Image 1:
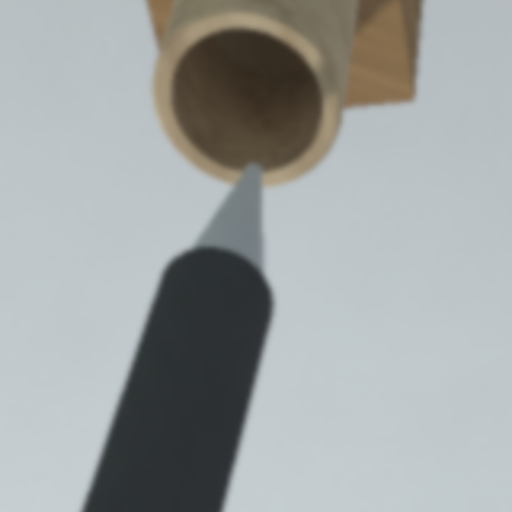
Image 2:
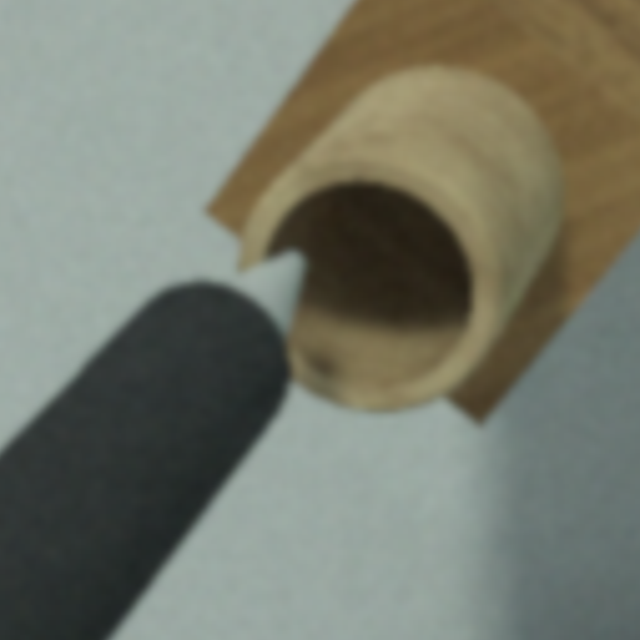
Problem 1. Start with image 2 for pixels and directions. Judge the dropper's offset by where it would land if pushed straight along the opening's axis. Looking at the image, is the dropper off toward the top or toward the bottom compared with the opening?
It's off toward the top of the image.
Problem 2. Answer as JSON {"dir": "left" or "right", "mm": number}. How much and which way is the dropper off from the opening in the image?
{"dir": "left", "mm": 4}
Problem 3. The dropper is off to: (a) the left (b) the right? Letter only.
a
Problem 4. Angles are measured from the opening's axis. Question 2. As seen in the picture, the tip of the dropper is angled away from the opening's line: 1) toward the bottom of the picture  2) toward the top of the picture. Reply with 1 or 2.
1
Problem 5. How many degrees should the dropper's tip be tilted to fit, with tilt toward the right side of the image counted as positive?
2°
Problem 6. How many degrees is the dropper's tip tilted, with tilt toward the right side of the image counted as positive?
-2°
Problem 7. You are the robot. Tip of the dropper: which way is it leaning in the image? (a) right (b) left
b
